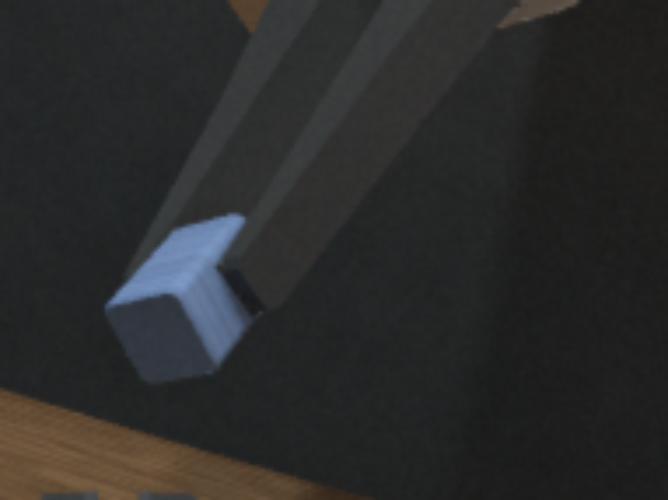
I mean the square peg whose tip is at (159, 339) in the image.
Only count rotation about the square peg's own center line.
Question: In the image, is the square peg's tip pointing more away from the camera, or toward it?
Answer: Toward
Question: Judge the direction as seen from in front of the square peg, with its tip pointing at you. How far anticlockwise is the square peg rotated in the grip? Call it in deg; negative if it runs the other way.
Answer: -0.1
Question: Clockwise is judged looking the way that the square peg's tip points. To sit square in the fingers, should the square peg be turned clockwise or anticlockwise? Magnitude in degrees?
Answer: 0.1° clockwise
